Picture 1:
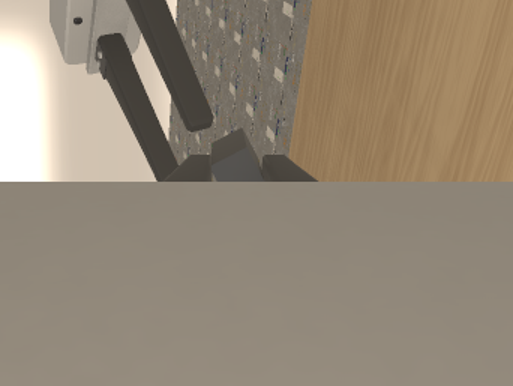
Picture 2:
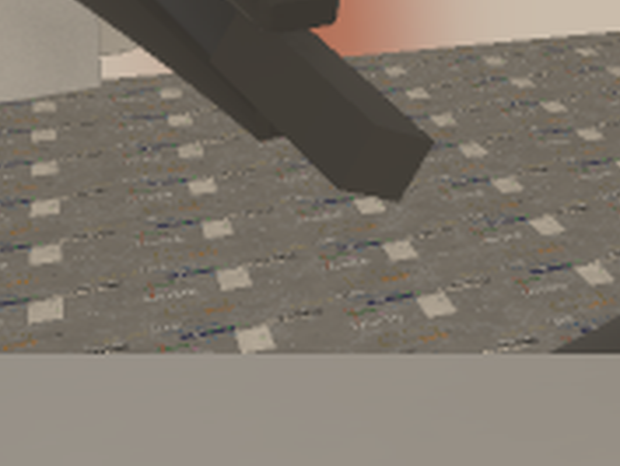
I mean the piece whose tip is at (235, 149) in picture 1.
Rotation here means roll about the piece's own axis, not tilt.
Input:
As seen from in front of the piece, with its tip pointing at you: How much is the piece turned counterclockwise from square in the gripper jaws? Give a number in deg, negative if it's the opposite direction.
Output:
-27.6
